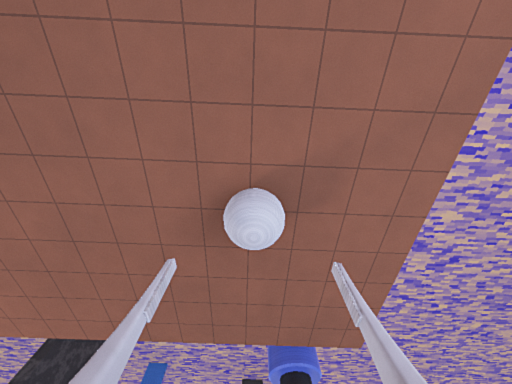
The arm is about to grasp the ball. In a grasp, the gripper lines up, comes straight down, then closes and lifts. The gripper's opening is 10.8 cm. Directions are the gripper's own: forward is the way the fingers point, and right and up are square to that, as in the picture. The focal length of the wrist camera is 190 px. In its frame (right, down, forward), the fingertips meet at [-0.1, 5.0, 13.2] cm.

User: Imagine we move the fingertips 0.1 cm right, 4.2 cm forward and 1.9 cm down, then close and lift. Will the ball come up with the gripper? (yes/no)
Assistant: no
